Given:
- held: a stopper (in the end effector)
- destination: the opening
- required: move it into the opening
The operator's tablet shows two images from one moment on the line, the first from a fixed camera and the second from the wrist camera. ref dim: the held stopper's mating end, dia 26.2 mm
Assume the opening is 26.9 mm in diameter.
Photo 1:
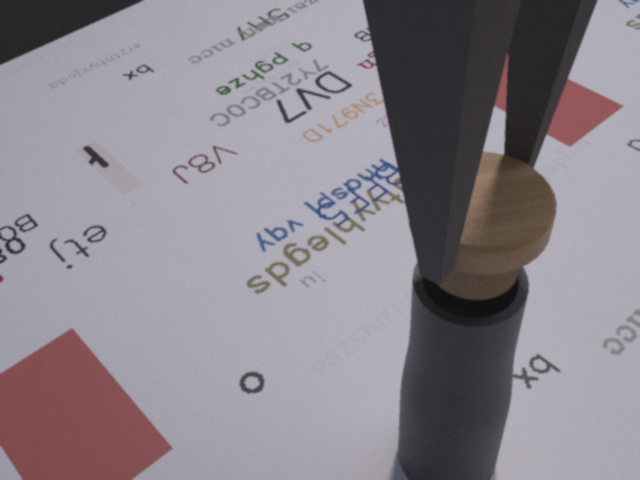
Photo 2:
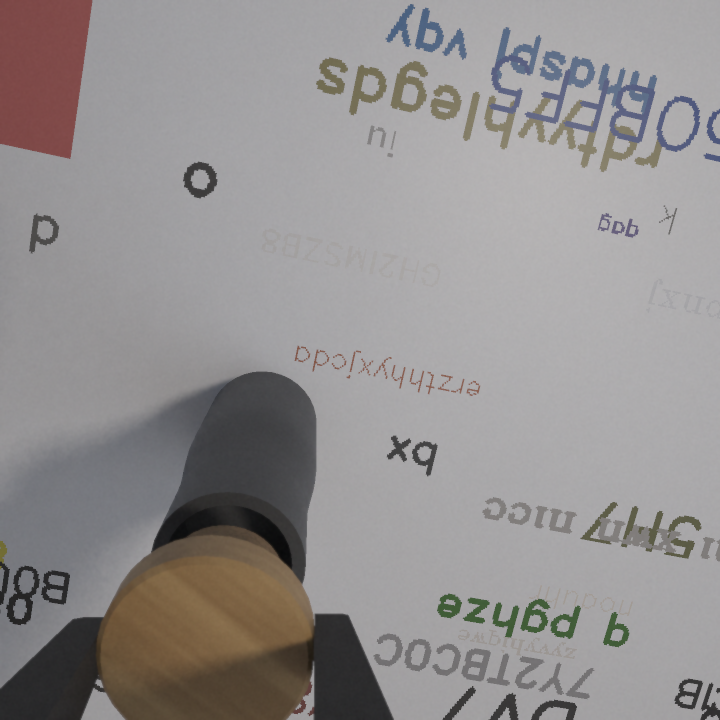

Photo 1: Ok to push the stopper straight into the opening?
Yes. It's lined up and straight, so slide it straight in.
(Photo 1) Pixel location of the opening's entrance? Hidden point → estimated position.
[470, 280]
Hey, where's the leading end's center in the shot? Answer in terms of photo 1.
[473, 264]
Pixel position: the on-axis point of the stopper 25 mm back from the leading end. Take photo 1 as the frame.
[481, 199]
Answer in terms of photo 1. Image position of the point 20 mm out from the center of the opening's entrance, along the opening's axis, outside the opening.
[476, 231]
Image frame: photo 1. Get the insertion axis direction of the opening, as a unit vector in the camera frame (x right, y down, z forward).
[0.06, 0.68, 0.73]
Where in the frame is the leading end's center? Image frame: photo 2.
[224, 582]
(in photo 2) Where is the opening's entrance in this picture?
[228, 565]
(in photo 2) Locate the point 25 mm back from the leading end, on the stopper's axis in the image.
[206, 655]
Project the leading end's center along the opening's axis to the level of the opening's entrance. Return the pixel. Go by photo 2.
[228, 566]
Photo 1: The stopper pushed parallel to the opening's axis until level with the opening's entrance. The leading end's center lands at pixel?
[470, 280]
